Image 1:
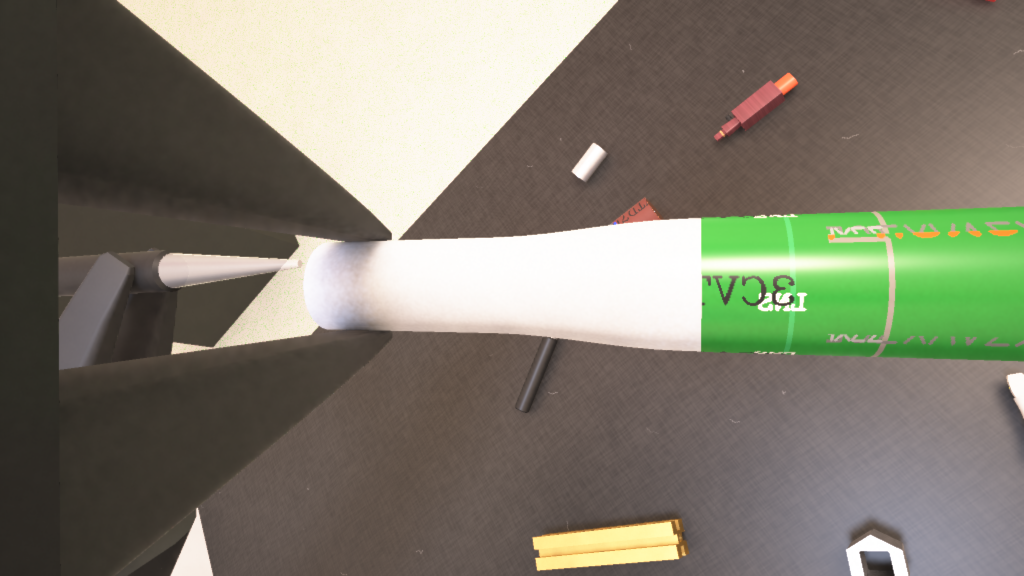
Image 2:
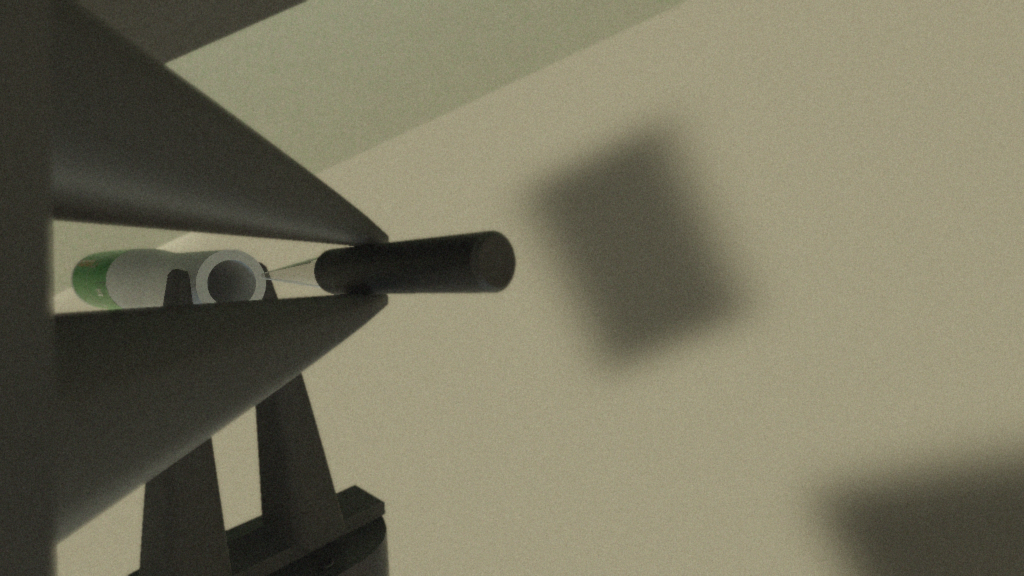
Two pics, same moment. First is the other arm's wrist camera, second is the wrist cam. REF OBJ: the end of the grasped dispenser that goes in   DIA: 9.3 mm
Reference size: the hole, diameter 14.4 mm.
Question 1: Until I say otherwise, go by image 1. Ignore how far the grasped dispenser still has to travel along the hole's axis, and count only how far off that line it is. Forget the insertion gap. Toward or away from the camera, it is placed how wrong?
Too far away from the camera

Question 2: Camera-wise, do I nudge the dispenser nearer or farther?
nearer

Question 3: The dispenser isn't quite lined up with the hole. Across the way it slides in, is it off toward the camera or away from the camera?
away

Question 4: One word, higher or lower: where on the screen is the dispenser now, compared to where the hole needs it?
higher

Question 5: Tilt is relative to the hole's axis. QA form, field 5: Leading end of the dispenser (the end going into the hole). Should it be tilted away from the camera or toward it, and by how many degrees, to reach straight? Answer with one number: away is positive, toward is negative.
2°

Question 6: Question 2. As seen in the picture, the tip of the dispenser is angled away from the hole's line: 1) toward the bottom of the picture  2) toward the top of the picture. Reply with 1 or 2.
2
